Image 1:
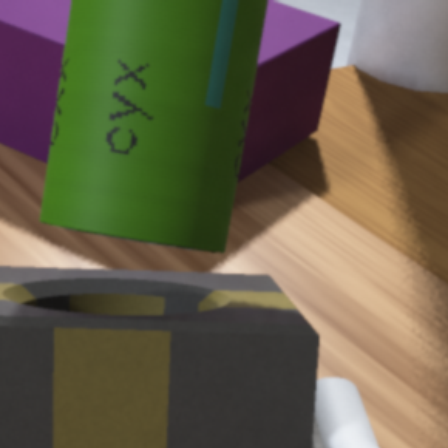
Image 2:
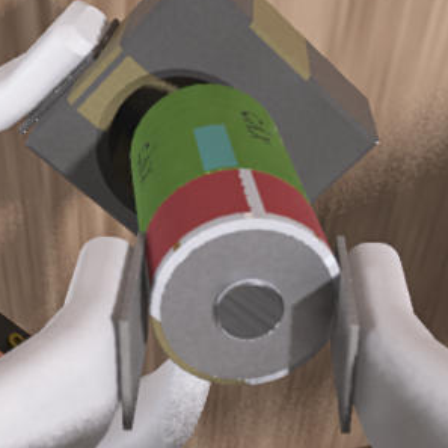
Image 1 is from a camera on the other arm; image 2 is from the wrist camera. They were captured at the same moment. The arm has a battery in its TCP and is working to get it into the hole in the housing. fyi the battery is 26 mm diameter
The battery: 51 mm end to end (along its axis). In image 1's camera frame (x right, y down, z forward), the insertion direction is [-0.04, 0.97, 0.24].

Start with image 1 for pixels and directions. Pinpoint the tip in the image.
(132, 238)
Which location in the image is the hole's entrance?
(117, 294)
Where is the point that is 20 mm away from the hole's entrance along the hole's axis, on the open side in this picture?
(120, 143)
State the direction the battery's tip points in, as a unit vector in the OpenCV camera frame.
[-0.16, 0.97, 0.15]
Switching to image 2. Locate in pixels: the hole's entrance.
(181, 151)
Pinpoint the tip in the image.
(206, 154)
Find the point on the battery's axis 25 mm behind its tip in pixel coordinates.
(224, 220)
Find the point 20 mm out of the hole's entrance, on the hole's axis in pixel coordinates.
(173, 197)
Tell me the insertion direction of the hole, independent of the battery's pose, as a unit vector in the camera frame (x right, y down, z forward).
[-0.02, -0.46, 0.89]
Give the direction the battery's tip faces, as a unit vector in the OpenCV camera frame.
[-0.18, -0.48, 0.86]
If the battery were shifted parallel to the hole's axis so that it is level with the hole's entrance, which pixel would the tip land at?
(207, 139)
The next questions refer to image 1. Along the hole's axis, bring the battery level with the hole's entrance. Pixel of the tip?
(131, 289)
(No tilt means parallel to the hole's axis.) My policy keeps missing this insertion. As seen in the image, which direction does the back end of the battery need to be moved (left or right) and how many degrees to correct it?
Left, 7.5 degrees
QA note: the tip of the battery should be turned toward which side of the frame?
Right
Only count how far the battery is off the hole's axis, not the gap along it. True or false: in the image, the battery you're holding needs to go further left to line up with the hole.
True
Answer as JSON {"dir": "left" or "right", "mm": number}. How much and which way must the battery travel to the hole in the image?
{"dir": "left", "mm": 2}
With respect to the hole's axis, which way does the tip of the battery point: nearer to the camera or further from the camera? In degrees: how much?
Nearer, 4.9 degrees
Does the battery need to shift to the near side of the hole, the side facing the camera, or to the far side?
near
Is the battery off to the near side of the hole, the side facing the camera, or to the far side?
far
